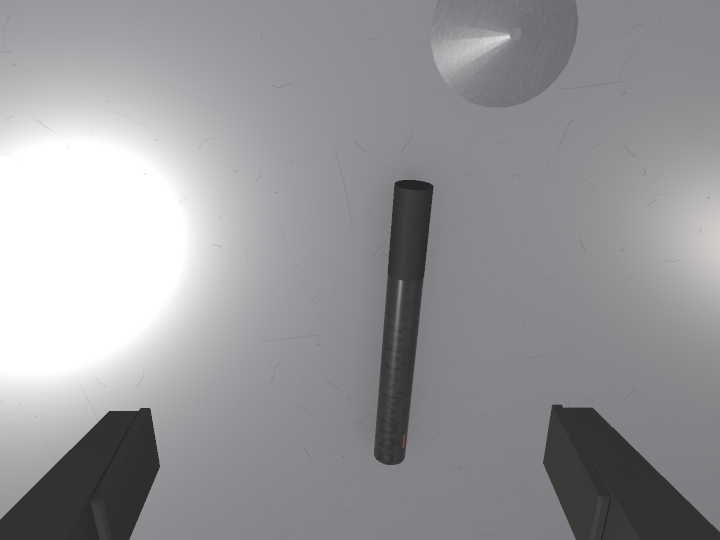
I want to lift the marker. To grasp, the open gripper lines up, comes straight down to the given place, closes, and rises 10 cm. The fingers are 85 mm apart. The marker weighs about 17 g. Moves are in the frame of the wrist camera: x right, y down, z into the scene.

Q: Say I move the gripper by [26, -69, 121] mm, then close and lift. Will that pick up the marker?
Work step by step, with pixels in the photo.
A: Open fingertips: [315, 193] and [517, 192]
Their height above the table: 5 mm
Way in: clear.
The fingers overlap it by 11 mm from their tips.
Width at the pads: 16 mm
Once gripped, the pads press on it head-on.
Weight: about 17 g
Center of mass: [400, 332], 65 mm horizontally from the middle of where it's gripped
The pads can hold that.
Answer: Yes.

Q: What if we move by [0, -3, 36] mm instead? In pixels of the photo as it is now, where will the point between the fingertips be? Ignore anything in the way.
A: [353, 387]

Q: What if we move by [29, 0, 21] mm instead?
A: [469, 411]

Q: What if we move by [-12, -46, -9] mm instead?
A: [293, 223]

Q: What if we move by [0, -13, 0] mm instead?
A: [352, 374]

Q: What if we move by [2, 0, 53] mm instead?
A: [359, 387]

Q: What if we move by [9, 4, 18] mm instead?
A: [388, 432]

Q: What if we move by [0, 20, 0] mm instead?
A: [352, 526]
